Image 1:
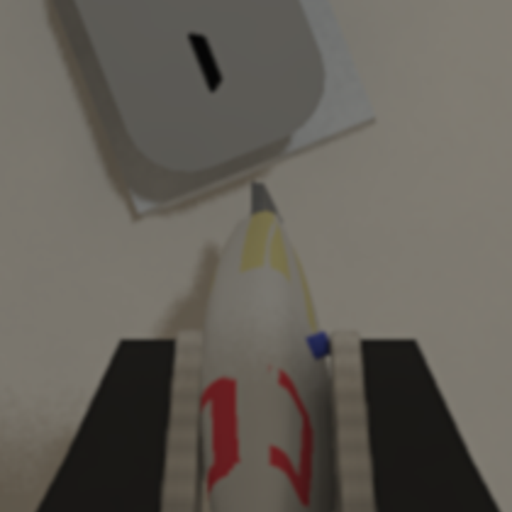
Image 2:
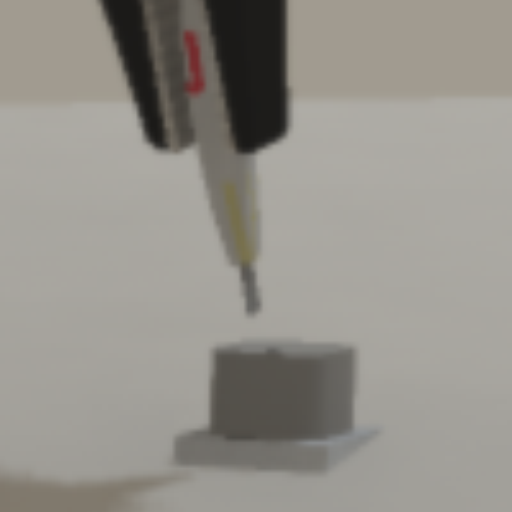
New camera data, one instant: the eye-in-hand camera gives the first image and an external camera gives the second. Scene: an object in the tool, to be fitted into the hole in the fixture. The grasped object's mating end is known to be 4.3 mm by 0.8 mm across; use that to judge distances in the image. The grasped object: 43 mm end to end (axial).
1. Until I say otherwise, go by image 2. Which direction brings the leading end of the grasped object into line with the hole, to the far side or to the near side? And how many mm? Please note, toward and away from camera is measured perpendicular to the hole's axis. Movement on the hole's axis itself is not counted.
Far side, 10 mm

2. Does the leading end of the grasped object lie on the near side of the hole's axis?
Yes

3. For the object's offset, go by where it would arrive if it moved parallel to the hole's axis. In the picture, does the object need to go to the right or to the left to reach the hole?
It needs to go to the right.

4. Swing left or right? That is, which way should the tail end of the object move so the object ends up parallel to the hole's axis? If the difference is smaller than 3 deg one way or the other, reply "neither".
Right

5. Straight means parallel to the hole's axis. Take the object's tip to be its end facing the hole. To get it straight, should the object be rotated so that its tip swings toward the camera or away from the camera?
Toward the camera

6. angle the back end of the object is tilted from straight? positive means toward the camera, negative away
+12°
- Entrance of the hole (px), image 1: (206, 60)
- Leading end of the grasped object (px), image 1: (268, 204)
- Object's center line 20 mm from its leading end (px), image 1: (268, 347)
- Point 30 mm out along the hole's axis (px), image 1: (205, 97)
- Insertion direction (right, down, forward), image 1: [-0.03, 0.01, 1.00]
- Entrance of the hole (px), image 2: (273, 349)
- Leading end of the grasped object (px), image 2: (255, 311)
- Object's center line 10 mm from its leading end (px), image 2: (241, 237)
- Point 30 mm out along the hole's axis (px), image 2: (282, 117)
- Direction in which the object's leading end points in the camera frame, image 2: [0.17, 0.94, 0.30]
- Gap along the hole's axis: 6 mm
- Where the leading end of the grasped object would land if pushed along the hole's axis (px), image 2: (253, 354)
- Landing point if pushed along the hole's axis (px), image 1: (265, 193)

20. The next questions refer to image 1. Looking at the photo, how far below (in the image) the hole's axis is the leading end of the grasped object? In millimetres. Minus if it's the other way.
10

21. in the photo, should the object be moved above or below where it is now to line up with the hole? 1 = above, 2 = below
1
